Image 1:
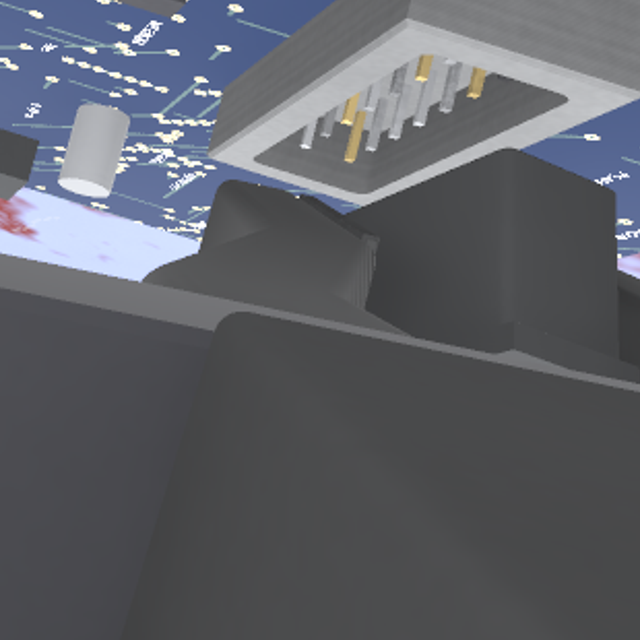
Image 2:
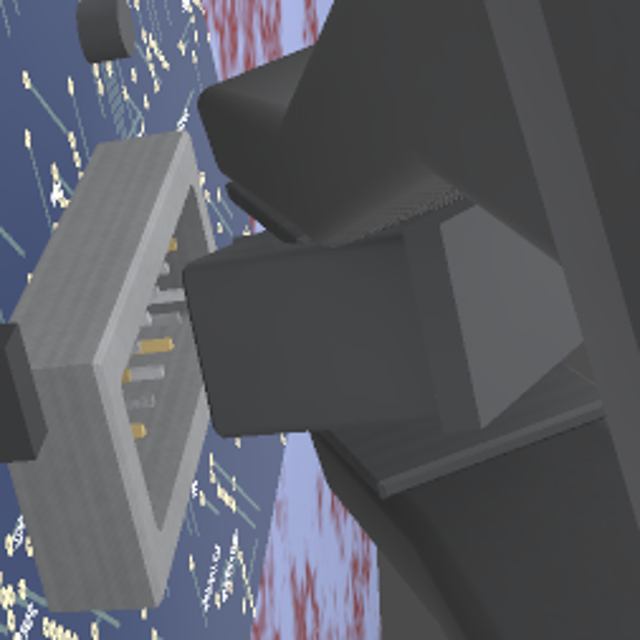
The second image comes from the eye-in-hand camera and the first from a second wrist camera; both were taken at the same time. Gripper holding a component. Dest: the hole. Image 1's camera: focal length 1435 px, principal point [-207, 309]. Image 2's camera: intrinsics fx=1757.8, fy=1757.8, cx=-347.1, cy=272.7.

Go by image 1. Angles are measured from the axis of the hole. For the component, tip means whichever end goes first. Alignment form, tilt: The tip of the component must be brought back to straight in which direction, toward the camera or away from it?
The tip must be brought back 8.2° toward the camera.
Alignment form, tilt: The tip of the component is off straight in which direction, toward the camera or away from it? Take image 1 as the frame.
The tip is off straight by 8.2° away from the camera.
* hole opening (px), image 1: [390, 133]
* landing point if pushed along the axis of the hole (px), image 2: [170, 317]
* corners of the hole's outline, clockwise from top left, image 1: [248, 160], [425, 51], [576, 98], [363, 196]
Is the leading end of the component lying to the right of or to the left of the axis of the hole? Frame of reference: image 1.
right
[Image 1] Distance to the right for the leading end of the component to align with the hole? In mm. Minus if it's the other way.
-2.0
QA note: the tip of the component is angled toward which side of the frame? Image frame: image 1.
Left
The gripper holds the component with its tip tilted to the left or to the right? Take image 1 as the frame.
The tip is tilted to the left.
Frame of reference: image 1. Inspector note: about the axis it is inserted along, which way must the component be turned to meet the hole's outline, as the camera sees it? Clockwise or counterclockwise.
counterclockwise
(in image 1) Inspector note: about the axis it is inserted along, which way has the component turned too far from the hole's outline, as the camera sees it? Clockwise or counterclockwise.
clockwise
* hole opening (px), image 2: [177, 342]
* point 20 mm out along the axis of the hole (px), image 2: [492, 307]
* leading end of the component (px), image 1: [392, 234]
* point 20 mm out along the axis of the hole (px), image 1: [332, 368]
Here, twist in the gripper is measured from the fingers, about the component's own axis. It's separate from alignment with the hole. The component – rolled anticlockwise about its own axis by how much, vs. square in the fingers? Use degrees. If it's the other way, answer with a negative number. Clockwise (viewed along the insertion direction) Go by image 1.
-16.6
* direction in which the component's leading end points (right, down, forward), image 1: [0.17, -0.93, 0.33]
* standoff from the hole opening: 8.1 mm
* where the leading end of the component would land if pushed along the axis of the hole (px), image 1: [415, 140]
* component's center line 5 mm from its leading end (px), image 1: [390, 291]
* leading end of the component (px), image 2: [292, 303]
